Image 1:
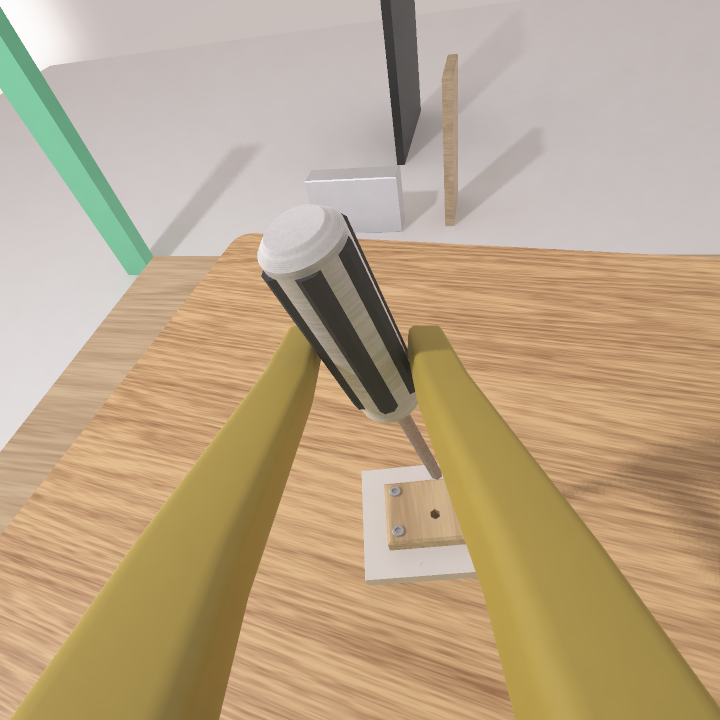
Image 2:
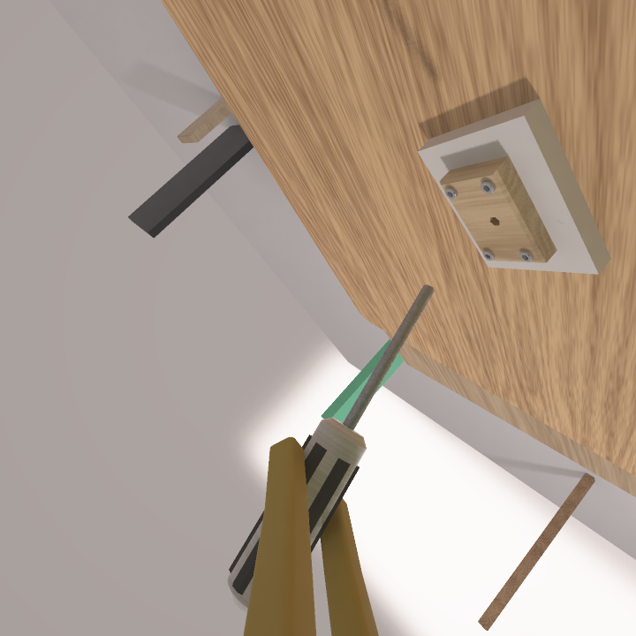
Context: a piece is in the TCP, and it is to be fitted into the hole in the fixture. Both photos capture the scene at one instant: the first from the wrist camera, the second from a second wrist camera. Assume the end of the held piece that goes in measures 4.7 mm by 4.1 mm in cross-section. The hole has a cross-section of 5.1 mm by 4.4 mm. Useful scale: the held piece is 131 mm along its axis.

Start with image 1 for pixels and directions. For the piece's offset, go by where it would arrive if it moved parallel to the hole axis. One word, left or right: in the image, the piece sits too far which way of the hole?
right

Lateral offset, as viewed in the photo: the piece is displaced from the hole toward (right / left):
Right

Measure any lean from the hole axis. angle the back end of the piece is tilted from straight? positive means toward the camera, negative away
+4°

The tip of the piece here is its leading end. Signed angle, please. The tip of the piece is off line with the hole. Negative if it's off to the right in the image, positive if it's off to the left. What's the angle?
-11°
